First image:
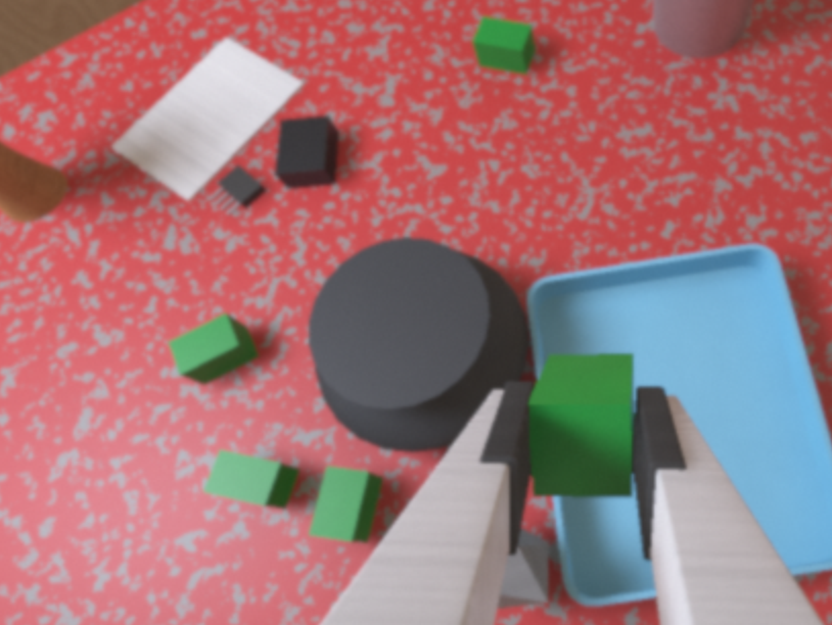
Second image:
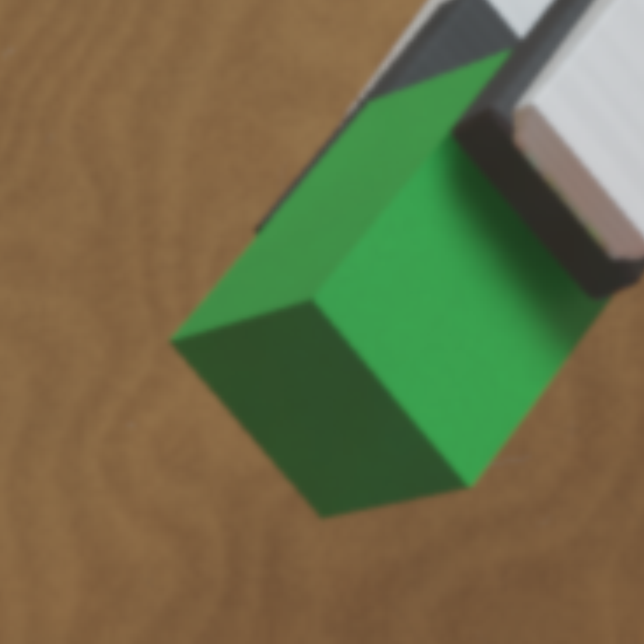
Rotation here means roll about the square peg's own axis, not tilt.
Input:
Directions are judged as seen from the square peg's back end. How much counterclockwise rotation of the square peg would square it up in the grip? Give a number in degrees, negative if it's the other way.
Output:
-4
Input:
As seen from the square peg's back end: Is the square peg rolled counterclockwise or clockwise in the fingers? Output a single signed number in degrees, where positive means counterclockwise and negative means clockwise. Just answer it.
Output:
4
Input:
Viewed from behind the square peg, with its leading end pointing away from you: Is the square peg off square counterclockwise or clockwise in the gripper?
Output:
Counterclockwise
